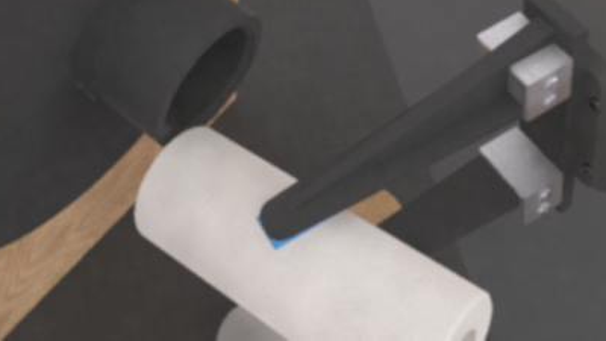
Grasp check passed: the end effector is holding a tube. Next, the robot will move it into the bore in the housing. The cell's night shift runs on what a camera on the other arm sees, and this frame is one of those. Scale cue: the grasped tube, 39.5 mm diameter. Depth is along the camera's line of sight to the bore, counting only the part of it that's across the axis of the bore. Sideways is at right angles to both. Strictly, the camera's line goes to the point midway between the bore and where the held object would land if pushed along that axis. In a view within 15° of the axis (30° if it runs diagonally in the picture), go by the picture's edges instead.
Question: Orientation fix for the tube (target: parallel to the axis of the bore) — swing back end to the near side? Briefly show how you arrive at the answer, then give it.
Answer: If it were straight, the tube would be seen about 72° from end-on
It's seen about 58° from end-on
Its back end leans 72 - 58 = 14° to the near side, so its tip points to the far side
=> No

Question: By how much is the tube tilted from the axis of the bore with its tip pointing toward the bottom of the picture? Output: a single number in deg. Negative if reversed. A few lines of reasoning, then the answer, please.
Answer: Tip at (180, 182)
50 mm back along its center line: (300, 261)
If it were straight, that would be at (300, 282)
The difference has a component of 18.2 px toward the top of the picture
At about 3.46 px/mm, that's 18.2 / 3.46 = 5.3 mm
Its back end leans asin(5.3 / 50) = 6° that way, so its tip points toward the bottom of the picture
=> 6

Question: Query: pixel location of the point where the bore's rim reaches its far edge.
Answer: (225, 96)

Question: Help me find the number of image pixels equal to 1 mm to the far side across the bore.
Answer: 1.1

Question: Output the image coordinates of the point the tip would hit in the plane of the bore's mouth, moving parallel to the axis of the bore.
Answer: (162, 168)

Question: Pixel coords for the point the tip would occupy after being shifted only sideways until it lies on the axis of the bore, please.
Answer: (230, 95)
